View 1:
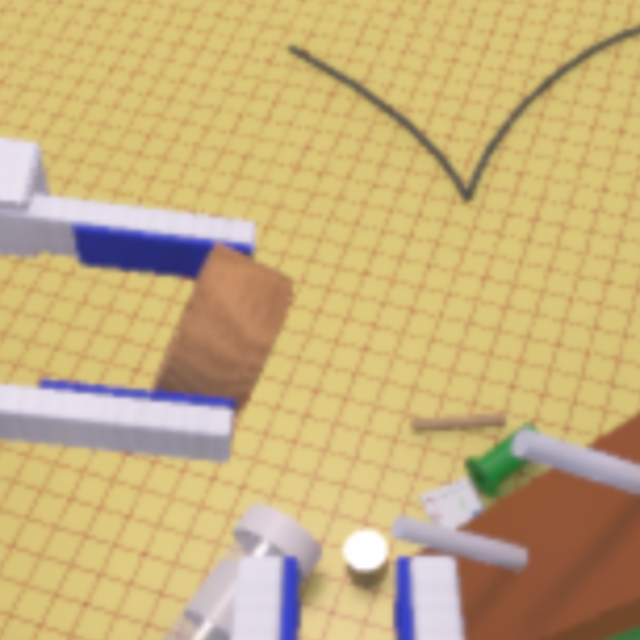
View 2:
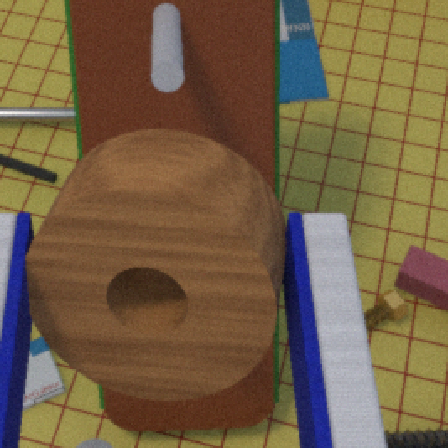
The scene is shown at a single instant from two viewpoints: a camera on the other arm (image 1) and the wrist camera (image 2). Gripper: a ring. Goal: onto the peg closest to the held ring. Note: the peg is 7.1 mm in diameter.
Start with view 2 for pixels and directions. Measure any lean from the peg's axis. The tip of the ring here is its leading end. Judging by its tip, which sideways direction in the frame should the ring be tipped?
Left

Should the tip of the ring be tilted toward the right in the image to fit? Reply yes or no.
no

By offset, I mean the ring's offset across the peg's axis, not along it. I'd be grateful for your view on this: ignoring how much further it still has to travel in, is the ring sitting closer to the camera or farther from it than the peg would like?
closer

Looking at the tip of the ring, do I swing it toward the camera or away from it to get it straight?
Away
